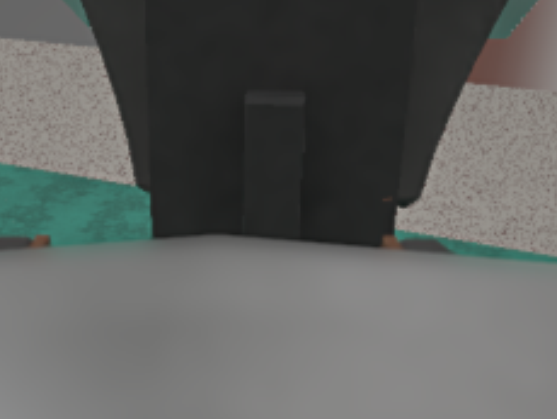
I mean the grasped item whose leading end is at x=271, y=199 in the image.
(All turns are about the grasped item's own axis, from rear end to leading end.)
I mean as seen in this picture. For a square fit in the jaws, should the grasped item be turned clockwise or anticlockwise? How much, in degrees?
0.0°
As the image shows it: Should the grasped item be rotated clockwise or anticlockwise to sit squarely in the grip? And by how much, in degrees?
0.0°
